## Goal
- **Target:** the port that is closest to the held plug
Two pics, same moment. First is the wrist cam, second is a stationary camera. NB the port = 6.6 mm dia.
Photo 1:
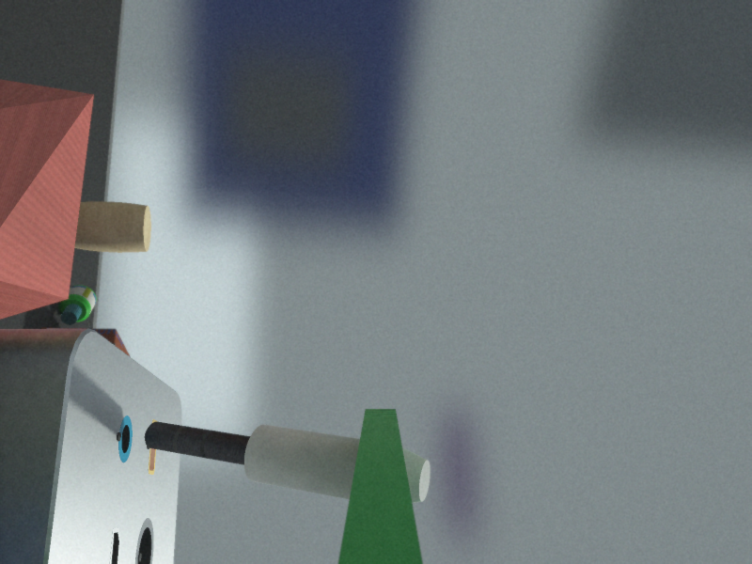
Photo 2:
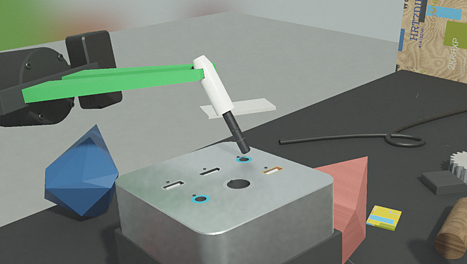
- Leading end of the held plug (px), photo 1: (150, 434)
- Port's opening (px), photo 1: (125, 438)
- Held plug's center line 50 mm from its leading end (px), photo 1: (341, 466)
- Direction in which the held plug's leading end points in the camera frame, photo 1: [-0.94, -0.05, 0.34]
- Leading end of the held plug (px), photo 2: (246, 152)
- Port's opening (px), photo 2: (244, 159)
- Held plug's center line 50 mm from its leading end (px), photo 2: (211, 83)
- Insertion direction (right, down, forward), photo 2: [0.06, 0.95, 0.32]
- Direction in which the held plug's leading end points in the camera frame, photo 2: [0.46, 0.88, 0.10]
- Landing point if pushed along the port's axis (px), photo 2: (247, 159)
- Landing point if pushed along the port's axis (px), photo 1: (128, 435)
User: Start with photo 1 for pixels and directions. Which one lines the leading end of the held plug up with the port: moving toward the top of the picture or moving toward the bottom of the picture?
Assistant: Down
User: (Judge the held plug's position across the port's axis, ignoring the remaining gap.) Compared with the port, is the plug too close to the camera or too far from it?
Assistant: Too far
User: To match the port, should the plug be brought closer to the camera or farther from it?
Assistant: Closer
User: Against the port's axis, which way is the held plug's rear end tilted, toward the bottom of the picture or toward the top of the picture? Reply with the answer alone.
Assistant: Down
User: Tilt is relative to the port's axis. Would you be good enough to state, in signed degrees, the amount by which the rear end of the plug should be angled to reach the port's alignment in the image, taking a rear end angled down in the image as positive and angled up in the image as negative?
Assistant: -9.0°
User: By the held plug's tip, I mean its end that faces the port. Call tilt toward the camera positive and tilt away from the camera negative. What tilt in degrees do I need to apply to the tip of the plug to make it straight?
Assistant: +25.1°
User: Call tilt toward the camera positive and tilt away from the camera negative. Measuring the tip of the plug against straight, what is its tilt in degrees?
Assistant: -25.1°
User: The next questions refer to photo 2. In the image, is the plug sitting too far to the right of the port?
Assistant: Yes
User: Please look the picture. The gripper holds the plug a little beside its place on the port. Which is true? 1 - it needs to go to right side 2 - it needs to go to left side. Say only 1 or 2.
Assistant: 2
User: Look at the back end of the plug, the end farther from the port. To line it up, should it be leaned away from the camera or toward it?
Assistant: Toward it
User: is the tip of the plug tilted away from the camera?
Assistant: no
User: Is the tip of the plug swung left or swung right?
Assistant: It's swung right.
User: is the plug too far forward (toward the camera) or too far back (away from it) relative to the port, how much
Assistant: too far forward, 1 mm
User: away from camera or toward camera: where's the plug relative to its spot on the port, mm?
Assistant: toward camera, 1 mm
